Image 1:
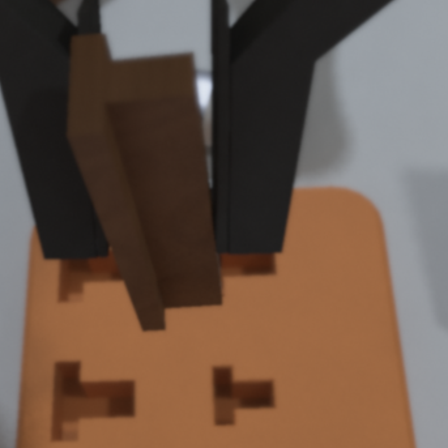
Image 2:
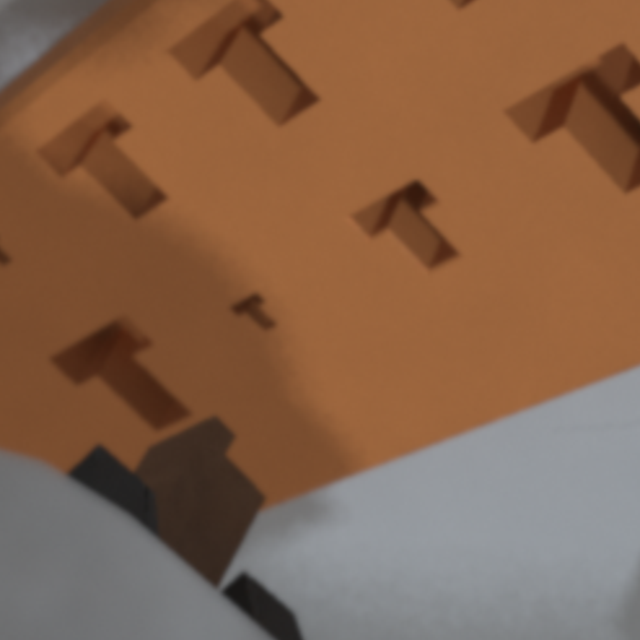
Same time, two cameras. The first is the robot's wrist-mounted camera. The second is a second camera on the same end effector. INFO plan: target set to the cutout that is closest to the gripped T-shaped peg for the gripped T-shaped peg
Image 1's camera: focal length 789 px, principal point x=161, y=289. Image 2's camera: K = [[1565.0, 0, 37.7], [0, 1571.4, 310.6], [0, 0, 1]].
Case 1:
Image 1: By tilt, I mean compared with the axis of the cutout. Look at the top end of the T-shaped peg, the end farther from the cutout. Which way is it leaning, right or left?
Left
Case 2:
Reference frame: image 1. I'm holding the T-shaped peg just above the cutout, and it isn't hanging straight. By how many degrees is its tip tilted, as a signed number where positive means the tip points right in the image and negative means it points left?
2.8°
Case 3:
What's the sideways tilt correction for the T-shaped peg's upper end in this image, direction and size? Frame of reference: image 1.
Right, 2.8°
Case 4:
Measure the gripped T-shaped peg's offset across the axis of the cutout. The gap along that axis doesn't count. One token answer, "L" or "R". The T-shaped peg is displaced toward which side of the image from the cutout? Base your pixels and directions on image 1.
L
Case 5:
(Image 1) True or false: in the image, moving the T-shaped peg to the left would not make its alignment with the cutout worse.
False
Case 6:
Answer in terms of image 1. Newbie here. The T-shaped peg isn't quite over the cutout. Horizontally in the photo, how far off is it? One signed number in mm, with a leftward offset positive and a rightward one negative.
+8 mm
